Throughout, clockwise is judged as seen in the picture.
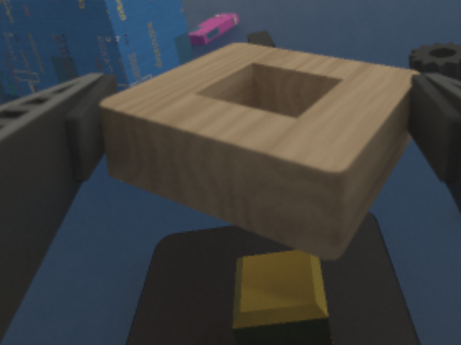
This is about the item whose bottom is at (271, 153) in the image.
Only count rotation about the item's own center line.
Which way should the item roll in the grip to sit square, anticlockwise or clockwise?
anticlockwise
